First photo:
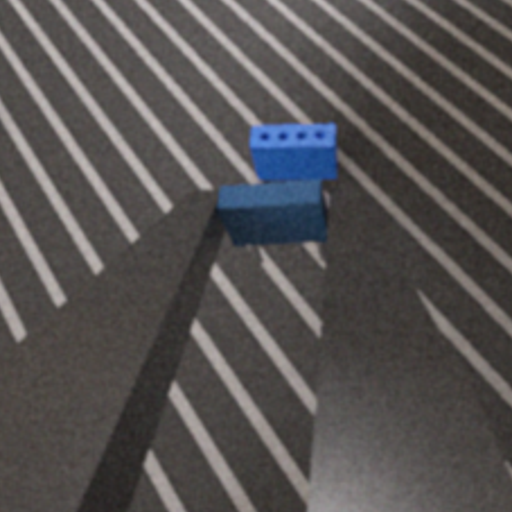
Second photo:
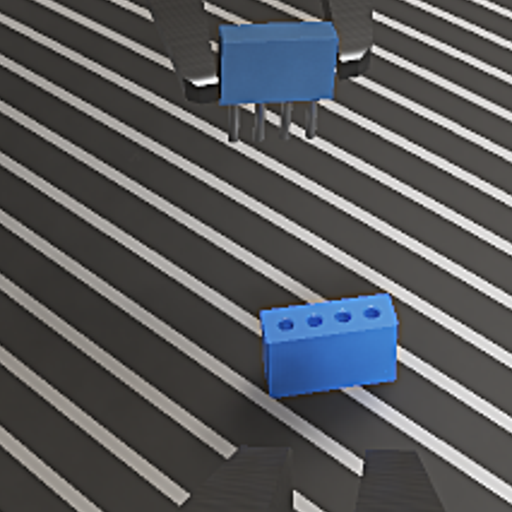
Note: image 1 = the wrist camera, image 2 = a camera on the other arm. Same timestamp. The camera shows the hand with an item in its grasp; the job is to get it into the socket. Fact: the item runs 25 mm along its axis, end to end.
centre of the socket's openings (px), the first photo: (292, 135)
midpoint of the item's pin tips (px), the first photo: (291, 259)
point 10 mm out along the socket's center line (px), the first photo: (288, 110)
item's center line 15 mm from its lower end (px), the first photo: (278, 222)
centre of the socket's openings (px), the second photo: (328, 318)
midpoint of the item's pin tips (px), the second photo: (271, 138)
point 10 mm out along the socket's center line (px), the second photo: (328, 277)
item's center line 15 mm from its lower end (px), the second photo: (275, 75)
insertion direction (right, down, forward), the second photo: [-0.04, 0.59, 0.81]
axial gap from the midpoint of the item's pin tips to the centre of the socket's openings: 0.67 cm
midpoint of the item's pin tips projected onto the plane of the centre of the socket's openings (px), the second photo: (272, 164)
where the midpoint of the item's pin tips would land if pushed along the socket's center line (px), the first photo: (294, 274)
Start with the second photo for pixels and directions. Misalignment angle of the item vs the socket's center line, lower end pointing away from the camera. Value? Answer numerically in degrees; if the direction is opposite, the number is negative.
-0.5
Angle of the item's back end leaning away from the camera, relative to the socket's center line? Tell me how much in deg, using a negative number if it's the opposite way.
0.5
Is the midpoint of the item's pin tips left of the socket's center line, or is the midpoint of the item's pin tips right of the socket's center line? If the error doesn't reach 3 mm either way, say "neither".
left
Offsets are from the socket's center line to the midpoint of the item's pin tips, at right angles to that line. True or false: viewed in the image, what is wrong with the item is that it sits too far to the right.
False
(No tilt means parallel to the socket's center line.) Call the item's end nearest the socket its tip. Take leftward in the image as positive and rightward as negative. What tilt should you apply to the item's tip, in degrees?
-4.7°
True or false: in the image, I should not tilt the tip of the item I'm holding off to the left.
True
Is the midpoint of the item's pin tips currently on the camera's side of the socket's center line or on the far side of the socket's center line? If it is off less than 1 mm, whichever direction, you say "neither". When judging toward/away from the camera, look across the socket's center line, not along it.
far side
